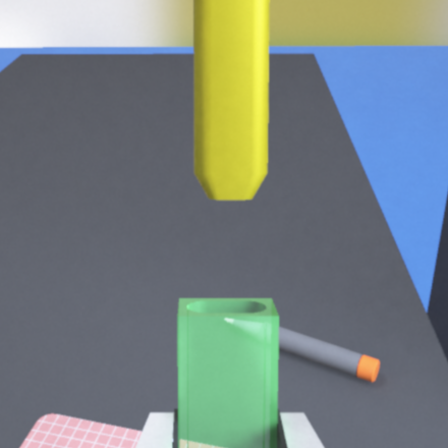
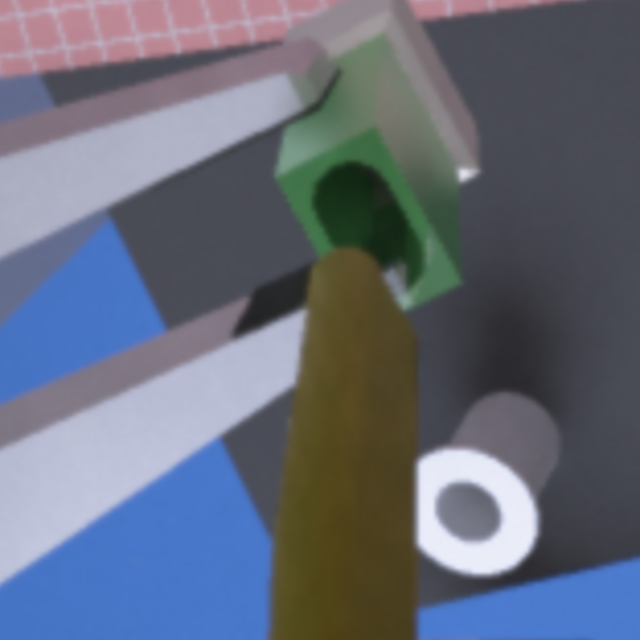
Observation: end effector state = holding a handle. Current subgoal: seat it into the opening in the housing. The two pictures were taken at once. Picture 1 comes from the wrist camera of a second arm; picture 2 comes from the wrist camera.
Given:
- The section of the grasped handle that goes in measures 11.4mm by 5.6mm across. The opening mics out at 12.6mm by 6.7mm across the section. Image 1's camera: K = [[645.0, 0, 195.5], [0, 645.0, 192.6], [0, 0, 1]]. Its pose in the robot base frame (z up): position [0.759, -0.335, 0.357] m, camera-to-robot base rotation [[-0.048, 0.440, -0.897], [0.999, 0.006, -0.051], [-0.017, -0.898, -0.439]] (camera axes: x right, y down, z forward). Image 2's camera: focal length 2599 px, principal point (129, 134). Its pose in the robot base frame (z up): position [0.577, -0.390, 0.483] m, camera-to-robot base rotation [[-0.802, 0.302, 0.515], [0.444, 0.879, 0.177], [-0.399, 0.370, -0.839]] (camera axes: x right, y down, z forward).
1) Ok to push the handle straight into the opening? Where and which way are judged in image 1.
Yes. It's lined up and straight, so guide it straight in.
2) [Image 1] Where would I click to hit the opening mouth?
(226, 306)
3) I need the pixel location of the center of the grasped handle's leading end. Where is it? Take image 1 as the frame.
(230, 198)
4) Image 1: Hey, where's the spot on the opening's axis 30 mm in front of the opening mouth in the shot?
(227, 116)
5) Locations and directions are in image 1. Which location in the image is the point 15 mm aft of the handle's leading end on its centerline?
(231, 100)
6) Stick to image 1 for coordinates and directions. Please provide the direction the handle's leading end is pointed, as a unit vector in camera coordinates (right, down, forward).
[0.00, 0.99, 0.12]
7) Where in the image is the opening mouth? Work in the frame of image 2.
(368, 229)
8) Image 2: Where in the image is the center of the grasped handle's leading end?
(366, 299)
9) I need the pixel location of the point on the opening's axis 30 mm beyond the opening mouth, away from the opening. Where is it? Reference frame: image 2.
(358, 348)
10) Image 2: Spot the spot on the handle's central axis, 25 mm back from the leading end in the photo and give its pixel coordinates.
(357, 413)
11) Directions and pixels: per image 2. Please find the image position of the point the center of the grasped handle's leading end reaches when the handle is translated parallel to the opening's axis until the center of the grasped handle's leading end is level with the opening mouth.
(371, 234)
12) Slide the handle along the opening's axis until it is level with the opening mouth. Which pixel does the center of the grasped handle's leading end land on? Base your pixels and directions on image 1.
(229, 306)
